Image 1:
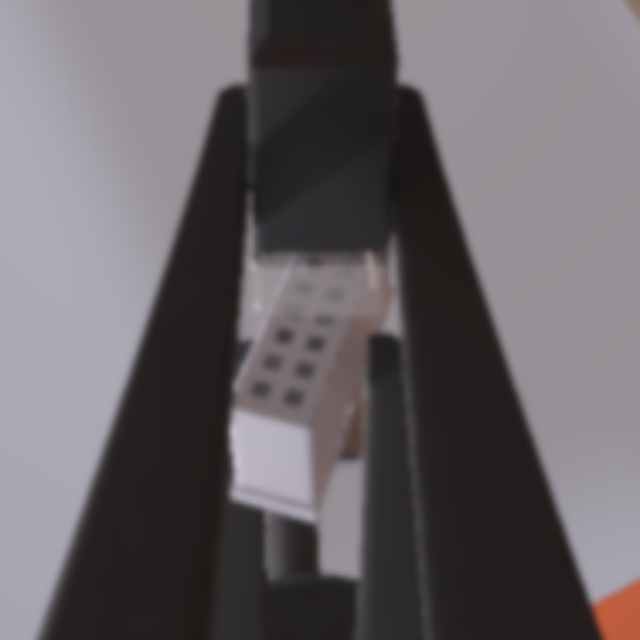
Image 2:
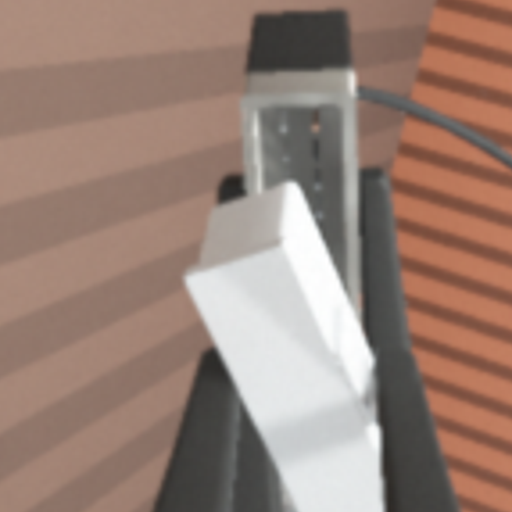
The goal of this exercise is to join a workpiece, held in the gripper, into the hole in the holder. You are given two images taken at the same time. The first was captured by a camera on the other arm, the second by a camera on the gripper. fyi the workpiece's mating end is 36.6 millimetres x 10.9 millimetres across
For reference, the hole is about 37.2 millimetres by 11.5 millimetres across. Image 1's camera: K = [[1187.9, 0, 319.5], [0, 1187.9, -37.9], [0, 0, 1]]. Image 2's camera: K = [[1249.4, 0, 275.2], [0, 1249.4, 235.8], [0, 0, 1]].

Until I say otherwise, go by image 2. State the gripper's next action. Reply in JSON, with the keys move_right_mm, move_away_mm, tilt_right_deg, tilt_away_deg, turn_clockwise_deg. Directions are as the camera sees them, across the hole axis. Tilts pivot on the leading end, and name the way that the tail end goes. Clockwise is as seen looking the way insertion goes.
{"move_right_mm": -0.7, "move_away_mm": -2.5, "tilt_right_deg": 2, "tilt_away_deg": 0, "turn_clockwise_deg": 19}
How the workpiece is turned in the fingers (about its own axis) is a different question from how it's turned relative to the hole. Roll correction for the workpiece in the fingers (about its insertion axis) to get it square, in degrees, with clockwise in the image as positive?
22°
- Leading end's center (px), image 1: (315, 302)
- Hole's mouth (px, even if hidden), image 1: (318, 188)
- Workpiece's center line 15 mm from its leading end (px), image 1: (318, 376)
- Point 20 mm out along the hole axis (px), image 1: (318, 297)
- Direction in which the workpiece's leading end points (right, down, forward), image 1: [-0.03, -0.84, -0.55]
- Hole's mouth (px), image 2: (304, 234)
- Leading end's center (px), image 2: (307, 320)
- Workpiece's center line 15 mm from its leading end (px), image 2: (302, 390)
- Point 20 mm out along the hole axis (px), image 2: (302, 310)
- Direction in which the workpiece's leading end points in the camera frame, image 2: [0.06, -0.46, 0.89]
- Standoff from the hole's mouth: 18.1 mm
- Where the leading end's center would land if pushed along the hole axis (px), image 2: (308, 251)
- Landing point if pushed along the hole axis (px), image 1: (315, 203)
